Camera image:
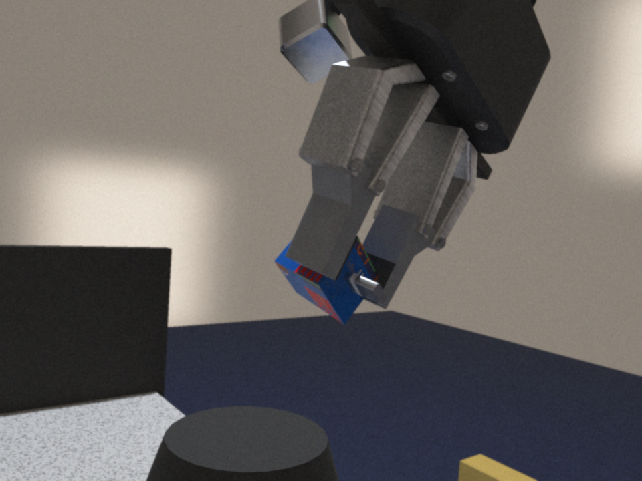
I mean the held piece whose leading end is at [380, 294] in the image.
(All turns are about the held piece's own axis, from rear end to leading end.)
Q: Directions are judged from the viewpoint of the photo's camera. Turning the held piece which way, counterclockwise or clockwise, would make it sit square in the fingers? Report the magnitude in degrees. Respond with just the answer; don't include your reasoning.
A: 19 degrees counterclockwise
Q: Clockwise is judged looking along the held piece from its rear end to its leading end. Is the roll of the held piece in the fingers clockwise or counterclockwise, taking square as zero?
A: Counterclockwise
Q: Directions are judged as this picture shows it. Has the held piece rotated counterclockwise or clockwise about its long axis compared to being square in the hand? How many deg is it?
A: 19 degrees clockwise
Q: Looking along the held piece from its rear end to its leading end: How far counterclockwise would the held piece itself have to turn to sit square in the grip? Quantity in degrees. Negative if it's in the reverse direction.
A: -19
